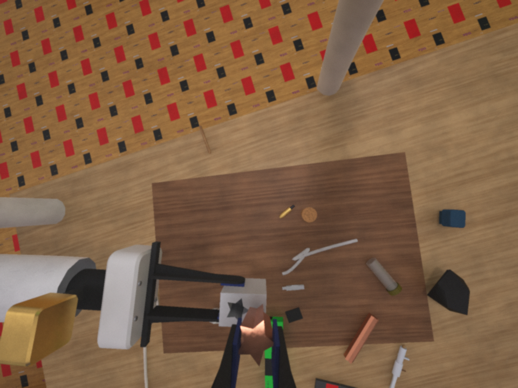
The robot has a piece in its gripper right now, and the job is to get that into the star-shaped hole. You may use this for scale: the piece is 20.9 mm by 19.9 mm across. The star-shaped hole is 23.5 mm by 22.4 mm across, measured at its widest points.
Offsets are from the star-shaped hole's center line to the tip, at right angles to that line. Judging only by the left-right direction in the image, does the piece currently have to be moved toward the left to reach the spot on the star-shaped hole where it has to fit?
Yes
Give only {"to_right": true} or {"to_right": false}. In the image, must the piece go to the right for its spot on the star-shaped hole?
{"to_right": false}
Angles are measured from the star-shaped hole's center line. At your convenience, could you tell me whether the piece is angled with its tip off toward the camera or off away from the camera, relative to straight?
Away
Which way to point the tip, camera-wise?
Toward the camera.
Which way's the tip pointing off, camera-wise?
Away from the camera.
